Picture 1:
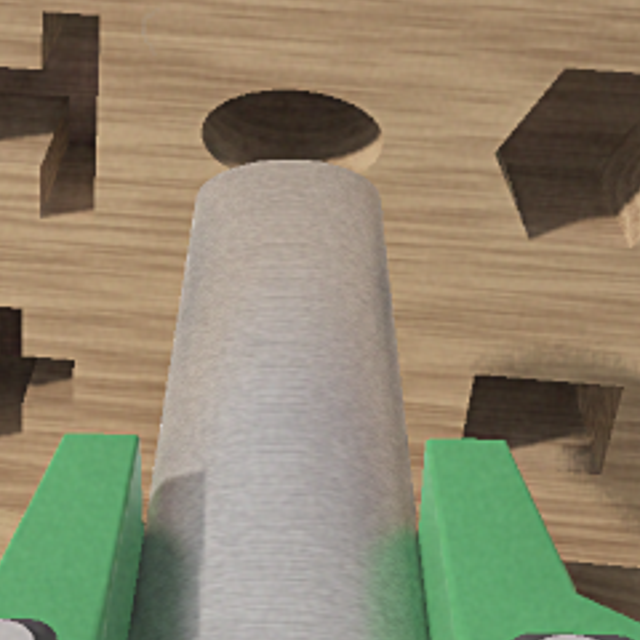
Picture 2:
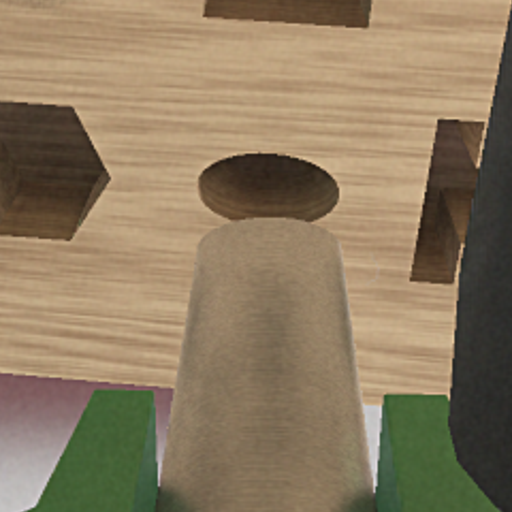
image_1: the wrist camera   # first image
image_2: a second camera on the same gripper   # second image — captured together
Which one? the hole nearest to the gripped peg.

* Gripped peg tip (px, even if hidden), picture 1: [287, 198]
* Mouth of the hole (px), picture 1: [291, 137]
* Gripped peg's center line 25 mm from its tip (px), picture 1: [285, 302]
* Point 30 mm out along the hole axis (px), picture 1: [290, 238]
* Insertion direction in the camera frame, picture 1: [0.10, -0.54, 0.83]
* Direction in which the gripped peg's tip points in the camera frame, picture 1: [0.10, -0.55, 0.83]
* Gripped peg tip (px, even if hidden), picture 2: [269, 247]
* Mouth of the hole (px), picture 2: [267, 190]
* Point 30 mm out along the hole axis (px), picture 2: [266, 265]
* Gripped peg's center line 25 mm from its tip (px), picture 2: [267, 322]
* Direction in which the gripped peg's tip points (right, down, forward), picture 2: [0.10, -0.50, 0.86]
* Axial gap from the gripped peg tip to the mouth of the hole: 21.4 mm
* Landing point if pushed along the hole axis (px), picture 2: [269, 196]
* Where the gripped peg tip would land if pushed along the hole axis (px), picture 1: [289, 130]
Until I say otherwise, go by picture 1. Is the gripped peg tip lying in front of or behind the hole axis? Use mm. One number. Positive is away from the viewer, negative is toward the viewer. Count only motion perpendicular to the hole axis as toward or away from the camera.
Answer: -0.9
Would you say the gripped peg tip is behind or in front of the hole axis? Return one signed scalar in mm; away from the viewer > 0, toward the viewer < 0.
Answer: -0.9
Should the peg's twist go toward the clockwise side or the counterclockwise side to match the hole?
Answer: clockwise
